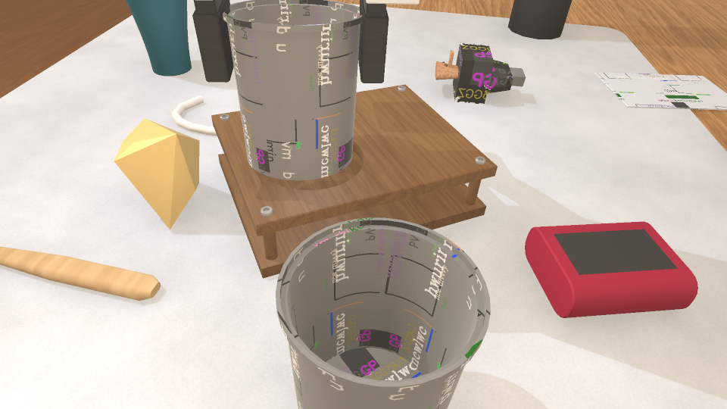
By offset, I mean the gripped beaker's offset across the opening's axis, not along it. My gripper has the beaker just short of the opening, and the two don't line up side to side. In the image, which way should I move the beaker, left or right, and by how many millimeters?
Right, 3.8 mm
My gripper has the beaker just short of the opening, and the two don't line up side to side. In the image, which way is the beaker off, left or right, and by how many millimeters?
Left, 3.8 mm
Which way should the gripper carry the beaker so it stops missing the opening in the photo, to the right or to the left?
It should carry it to the right.
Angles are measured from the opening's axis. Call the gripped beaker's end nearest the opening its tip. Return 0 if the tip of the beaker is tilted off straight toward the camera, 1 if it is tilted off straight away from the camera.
0
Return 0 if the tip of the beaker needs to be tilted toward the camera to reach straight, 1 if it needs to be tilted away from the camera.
1
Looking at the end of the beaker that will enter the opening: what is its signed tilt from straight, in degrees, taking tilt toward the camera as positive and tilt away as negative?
7°
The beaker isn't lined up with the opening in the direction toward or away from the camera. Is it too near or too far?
Too near
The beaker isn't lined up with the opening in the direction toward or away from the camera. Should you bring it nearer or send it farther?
Farther
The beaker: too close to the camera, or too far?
Too close
